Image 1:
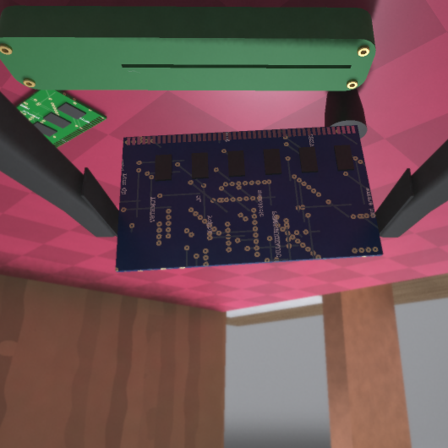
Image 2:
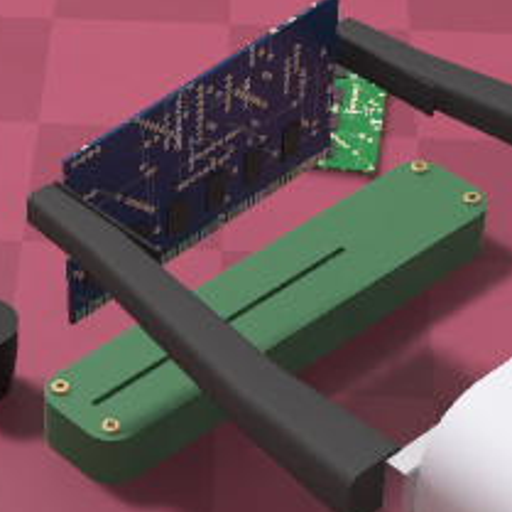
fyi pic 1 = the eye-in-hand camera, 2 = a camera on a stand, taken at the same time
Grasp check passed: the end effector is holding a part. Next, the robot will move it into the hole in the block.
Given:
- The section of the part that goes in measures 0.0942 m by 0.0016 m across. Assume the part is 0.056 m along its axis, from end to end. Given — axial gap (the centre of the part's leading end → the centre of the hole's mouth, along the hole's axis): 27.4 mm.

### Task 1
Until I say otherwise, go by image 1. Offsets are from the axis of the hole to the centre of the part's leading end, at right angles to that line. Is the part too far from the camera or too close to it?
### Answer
Too far from the camera, by 6.4 mm.

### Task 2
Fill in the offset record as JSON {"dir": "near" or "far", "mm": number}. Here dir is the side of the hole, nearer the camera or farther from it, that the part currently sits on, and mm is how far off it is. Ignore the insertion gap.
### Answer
{"dir": "far", "mm": 6.4}

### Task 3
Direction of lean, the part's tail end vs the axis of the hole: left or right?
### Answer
Right

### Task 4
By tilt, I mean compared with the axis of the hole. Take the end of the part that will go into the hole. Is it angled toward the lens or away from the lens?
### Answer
Away from the lens

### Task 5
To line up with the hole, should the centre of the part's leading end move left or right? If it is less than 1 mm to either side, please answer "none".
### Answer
Left

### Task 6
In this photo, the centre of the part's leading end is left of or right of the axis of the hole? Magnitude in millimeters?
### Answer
2.3 mm right
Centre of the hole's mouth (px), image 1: x=236, y=66
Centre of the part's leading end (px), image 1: x=241, y=132
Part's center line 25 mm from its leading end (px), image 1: x=245, y=186
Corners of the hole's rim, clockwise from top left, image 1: x=126, y=64, x=346, y=65, x=345, y=68, x=127, y=67
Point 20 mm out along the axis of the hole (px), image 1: x=236, y=106
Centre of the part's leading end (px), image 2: x=203, y=236
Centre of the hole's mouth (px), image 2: x=222, y=323
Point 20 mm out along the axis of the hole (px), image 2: x=225, y=266
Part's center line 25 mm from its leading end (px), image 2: x=204, y=165
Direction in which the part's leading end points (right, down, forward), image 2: [0.07, 0.75, 0.65]
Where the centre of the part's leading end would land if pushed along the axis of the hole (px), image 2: x=200, y=315
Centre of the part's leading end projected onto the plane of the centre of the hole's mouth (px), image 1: x=241, y=77
